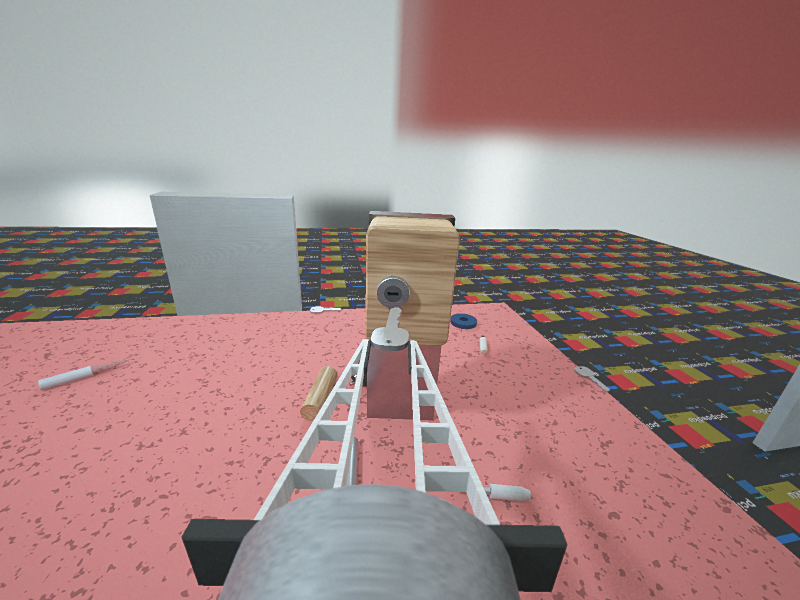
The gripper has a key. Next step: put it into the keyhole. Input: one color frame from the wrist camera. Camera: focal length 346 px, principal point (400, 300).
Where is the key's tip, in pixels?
(396, 309)
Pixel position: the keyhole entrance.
(393, 293)
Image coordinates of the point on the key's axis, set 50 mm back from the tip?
(388, 343)
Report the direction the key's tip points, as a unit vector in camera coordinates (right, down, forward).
[0.09, -0.39, 0.91]
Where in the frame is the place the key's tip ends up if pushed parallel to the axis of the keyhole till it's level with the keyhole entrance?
(397, 295)
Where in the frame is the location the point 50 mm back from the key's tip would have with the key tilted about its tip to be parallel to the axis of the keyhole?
(395, 343)
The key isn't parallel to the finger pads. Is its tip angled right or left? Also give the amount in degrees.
right, 5 degrees
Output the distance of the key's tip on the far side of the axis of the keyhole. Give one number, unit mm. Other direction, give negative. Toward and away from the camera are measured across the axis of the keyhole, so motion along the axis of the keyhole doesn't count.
1.1
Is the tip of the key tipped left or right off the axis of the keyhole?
right
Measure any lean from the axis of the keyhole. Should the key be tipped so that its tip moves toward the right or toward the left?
Its tip should move toward the left.
